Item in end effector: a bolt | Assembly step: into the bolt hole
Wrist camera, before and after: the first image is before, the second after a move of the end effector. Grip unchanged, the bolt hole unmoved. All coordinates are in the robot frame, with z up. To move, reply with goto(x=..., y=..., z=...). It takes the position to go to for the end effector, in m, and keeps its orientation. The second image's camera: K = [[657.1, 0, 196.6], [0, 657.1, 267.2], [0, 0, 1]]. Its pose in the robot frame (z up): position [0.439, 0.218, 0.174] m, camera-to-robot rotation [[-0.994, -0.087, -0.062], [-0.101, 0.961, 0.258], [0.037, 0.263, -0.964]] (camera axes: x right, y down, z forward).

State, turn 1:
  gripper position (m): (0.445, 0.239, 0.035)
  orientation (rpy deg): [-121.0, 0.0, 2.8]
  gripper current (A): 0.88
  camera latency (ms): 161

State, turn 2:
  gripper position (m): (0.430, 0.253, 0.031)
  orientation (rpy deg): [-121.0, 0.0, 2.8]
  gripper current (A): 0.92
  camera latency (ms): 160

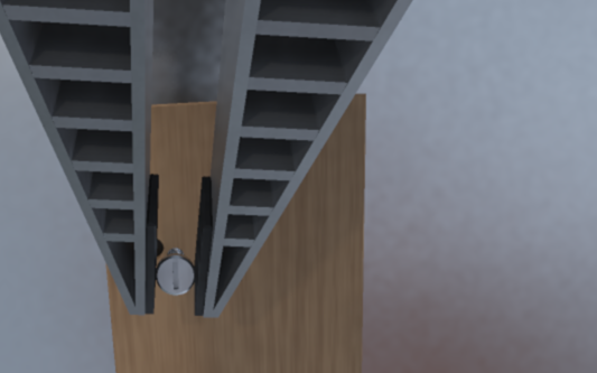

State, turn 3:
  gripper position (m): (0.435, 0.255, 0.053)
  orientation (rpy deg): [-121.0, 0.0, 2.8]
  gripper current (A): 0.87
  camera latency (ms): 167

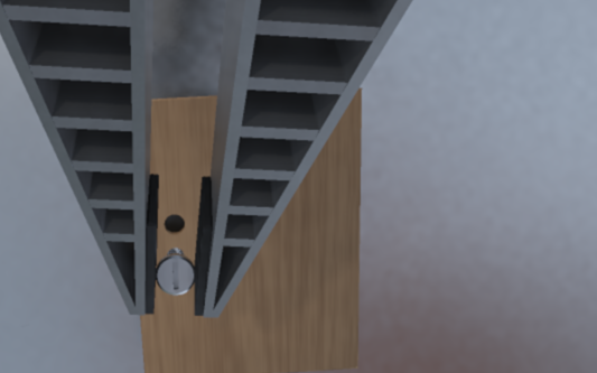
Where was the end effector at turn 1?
(0.445, 0.239, 0.035)
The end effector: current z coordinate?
0.053 m
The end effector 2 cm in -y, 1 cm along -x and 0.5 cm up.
goto(x=0.425, y=0.235, z=0.058)
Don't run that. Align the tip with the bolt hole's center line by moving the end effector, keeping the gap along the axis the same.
goto(x=0.435, y=0.253, z=0.053)
